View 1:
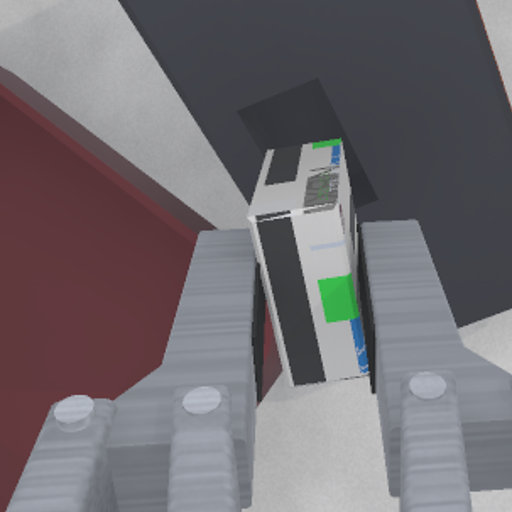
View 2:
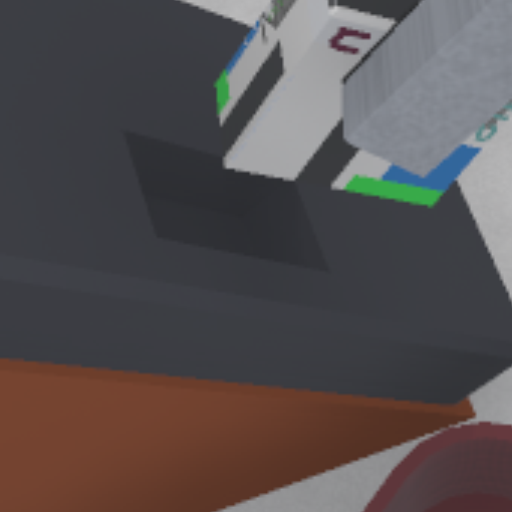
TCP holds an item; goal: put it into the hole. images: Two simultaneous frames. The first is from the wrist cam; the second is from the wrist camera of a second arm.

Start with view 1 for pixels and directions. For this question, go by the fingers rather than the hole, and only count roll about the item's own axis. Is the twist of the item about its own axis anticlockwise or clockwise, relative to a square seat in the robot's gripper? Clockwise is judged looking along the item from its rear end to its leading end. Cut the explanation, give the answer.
anticlockwise

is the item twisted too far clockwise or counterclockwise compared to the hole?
clockwise

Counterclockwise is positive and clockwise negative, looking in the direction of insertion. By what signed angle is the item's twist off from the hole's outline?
-13°

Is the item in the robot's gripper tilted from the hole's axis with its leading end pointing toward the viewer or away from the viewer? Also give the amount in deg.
18° away

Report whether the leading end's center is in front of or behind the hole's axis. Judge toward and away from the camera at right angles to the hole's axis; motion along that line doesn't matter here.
behind

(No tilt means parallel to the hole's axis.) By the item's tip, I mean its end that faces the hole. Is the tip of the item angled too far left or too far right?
Too far right

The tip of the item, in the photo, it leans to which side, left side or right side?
right
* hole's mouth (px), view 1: [311, 157]
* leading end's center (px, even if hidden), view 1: [319, 218]
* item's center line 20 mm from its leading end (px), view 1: [314, 266]
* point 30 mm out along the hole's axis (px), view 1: [327, 258]
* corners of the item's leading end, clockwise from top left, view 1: [272, 152], [338, 141], [364, 281], [302, 291]
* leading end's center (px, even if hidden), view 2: [322, 148]
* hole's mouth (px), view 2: [230, 204]
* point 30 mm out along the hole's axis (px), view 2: [380, 80]
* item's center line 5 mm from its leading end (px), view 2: [339, 127]
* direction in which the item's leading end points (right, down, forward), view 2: [-0.48, 0.62, 0.62]
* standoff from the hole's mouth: 16.0 mm
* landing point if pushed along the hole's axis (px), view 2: [244, 212]
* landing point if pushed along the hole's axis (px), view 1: [312, 168]

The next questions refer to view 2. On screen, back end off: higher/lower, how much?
Higher, 10°

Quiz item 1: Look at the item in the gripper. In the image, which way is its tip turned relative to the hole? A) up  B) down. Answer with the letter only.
B
